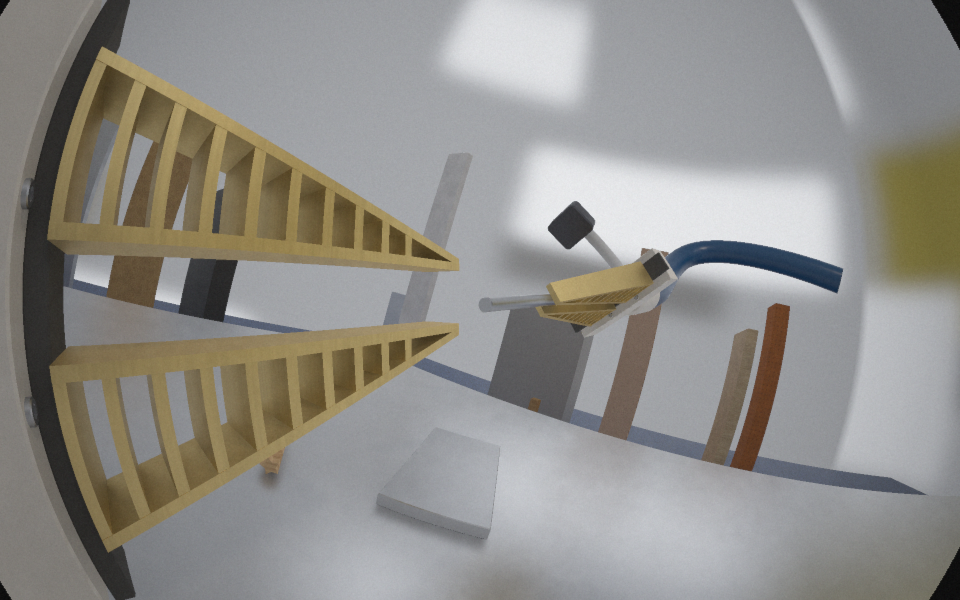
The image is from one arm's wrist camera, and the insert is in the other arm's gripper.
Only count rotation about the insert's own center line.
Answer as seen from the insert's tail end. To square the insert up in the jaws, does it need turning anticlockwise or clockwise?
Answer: Clockwise

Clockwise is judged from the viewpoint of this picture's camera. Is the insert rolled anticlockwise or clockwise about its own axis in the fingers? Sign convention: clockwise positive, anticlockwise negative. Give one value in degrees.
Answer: 25.1
